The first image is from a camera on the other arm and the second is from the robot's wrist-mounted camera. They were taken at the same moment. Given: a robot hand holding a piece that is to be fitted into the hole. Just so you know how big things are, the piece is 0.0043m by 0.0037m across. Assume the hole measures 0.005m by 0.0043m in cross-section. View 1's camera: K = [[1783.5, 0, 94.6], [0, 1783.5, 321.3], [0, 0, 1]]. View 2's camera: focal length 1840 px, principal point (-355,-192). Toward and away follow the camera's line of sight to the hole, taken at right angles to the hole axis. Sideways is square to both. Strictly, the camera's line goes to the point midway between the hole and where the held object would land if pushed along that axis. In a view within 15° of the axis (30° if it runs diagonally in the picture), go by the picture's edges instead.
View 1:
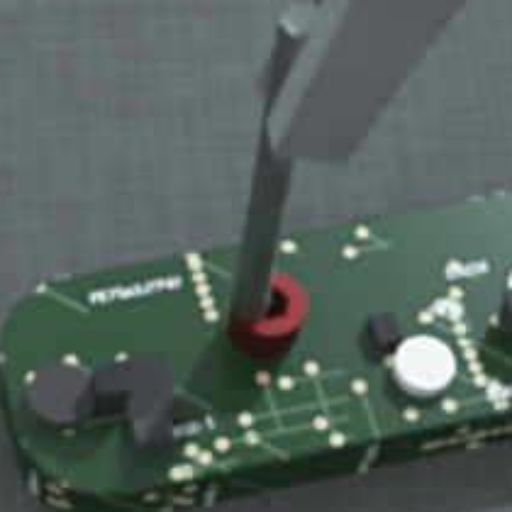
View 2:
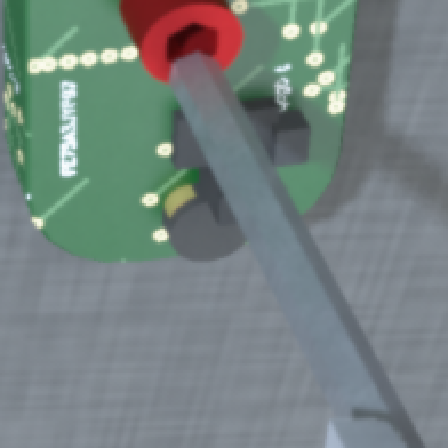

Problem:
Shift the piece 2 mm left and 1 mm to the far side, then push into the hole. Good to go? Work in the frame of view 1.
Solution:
Not yet. That move goes the wrong way. Tilt the piece's tail end 2 deg to the far side, pivoting on its tip. Roll it 9 deg counterclockwise, as seen from its tail end. Move the piece 2 mm right and 1 mm to the far side. Then push it straight in.
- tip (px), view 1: (250,305)
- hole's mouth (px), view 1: (269,302)
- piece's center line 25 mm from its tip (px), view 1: (271,187)
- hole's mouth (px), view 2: (192,45)
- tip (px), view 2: (191,69)
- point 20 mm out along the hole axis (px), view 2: (281,218)
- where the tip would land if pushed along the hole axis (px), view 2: (190,67)
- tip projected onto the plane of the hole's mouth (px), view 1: (249,306)

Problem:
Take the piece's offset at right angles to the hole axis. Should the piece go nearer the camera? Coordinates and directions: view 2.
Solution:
Yes

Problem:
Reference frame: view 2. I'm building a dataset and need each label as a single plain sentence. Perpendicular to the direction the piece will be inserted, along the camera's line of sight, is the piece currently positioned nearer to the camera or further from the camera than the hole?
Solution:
It is positioned further from the camera.

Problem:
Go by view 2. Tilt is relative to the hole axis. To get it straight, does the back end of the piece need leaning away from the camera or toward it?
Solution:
Toward the camera

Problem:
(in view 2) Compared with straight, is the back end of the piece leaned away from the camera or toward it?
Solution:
Away from the camera
